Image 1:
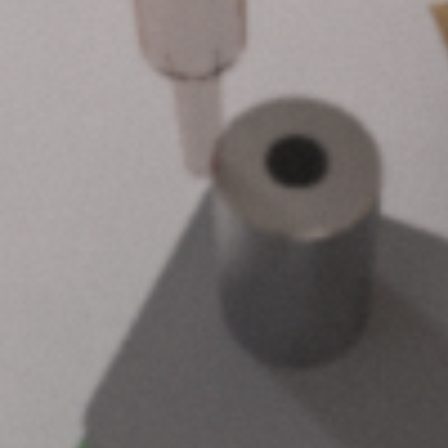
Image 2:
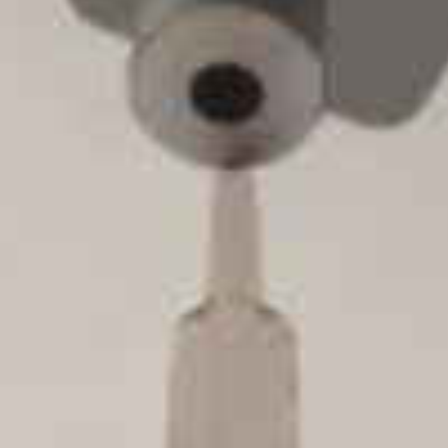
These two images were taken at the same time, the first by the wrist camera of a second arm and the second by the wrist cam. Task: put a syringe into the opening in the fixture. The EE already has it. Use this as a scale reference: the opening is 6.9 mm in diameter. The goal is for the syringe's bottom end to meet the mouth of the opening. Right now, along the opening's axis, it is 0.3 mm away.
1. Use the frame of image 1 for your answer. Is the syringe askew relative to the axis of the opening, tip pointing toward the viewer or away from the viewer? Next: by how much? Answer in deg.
away, 3 degrees
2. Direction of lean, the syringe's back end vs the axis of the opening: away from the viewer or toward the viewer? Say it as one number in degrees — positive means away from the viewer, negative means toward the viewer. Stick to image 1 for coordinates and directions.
-3
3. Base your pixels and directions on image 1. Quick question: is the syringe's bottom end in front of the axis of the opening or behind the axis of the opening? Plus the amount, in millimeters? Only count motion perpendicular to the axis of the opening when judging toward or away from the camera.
0 mm
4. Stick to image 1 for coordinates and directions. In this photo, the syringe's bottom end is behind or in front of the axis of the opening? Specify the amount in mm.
0 mm
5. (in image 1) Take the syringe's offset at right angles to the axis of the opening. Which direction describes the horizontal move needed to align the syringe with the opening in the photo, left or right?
Right
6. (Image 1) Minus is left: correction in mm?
10 mm
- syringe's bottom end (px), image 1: (203, 163)
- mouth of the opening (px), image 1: (296, 161)
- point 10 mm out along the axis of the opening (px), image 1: (298, 101)
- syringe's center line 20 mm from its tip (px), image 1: (193, 44)
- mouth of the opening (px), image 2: (226, 94)
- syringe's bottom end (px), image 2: (234, 181)
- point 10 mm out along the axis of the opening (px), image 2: (218, 162)
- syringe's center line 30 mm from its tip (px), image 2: (233, 425)
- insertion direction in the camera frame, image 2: [0.07, -0.60, 0.80]
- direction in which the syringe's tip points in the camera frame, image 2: [0.02, -0.60, 0.80]
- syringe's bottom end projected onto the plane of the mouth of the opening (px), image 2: (234, 179)
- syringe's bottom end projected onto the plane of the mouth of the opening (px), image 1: (203, 164)
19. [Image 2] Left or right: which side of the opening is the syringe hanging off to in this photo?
right
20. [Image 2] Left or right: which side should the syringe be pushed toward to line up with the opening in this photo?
left
